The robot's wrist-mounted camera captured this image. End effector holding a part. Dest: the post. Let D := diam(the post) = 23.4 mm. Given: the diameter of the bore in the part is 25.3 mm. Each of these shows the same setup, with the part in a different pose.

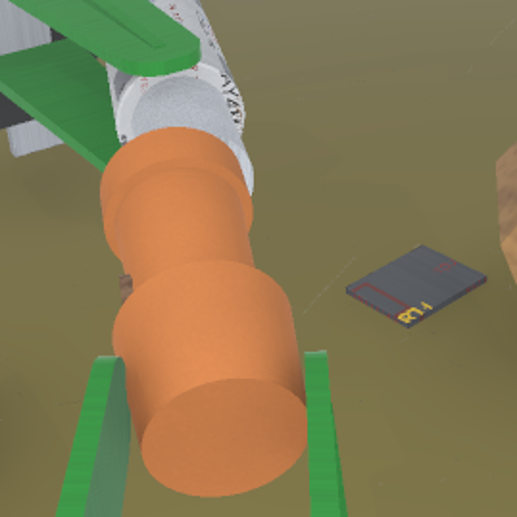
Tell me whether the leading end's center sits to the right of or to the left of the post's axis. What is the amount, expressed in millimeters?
Left, 6 mm
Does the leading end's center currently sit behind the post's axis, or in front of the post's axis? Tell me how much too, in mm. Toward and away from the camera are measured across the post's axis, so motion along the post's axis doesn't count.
In front, 2 mm
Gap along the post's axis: 2 mm

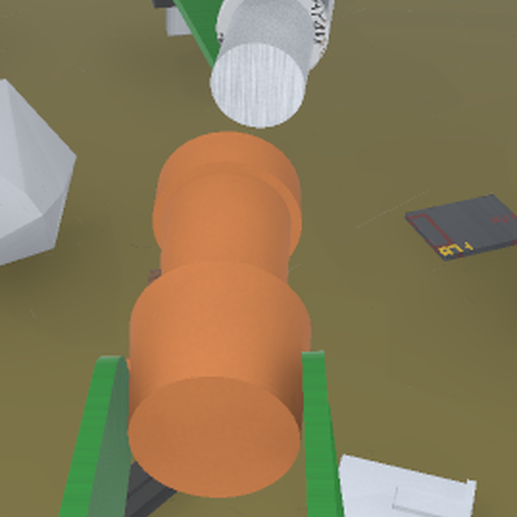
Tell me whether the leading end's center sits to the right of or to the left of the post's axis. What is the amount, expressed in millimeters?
0 mm
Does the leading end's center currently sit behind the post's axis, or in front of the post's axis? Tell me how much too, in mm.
0 mm
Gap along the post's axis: 48 mm

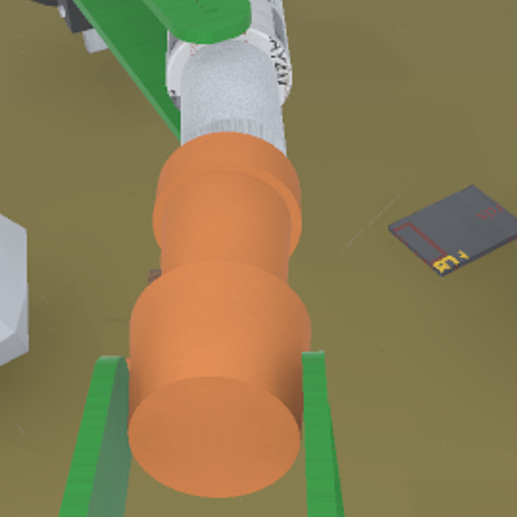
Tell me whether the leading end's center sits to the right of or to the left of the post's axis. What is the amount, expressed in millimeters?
Left, 1 mm
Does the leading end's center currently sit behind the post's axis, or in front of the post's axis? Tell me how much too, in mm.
In front, 2 mm
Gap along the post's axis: 13 mm
